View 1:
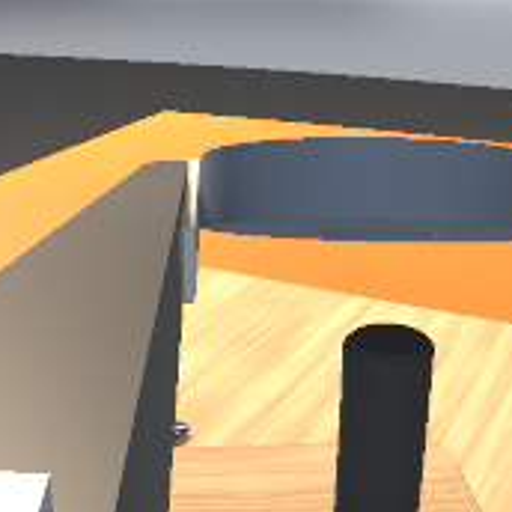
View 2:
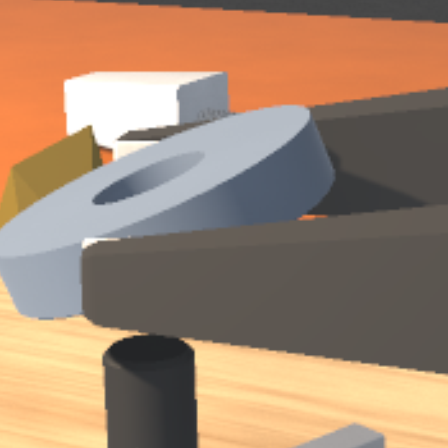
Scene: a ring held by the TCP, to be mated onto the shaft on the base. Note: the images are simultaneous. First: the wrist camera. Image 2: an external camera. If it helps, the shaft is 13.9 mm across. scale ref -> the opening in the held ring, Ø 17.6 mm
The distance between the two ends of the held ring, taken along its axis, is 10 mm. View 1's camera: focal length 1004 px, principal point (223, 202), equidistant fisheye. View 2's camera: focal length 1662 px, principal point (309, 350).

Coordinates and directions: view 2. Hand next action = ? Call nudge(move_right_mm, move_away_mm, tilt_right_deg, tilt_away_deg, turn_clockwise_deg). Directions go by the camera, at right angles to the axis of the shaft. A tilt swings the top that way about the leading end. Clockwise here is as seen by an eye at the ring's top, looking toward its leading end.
nudge(-4.7, 3.8, 21, -4, 0)

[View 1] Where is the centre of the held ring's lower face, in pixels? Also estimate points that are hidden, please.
(377, 233)

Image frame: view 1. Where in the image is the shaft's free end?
(389, 338)

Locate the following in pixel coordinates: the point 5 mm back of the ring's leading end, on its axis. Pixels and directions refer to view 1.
(377, 198)

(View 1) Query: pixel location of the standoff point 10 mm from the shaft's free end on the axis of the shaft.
(393, 276)

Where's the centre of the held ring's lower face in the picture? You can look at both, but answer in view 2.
(175, 239)

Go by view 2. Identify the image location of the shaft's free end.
(148, 347)

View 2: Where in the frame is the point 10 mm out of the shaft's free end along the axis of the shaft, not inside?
(145, 285)

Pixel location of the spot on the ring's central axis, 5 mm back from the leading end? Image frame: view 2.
(162, 208)

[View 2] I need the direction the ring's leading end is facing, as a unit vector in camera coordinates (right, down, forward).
[0.37, 0.87, 0.32]

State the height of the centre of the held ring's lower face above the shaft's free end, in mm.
18

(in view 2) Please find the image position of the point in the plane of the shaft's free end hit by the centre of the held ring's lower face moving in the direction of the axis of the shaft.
(180, 355)

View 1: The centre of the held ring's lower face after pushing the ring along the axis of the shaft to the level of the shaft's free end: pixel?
(370, 352)
